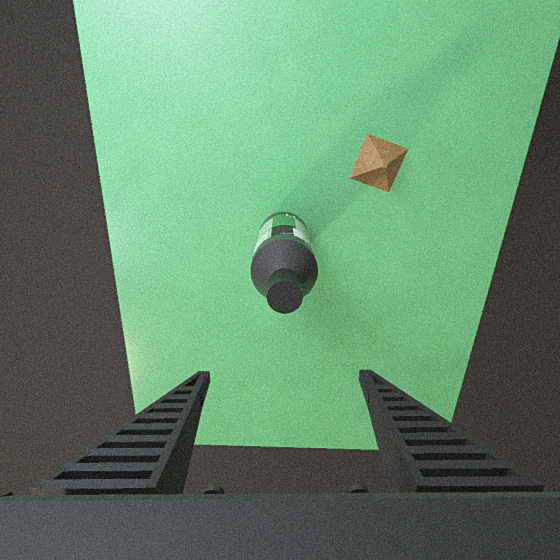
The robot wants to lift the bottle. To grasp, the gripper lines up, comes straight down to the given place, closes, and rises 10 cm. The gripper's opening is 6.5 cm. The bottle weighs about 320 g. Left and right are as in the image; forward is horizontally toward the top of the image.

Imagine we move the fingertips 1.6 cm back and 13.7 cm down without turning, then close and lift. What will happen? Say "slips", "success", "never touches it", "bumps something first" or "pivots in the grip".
success

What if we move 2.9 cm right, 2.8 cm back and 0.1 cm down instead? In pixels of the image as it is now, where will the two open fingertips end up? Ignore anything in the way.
(276, 423) and (415, 422)

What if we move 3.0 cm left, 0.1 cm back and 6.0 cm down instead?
(180, 314) and (288, 313)
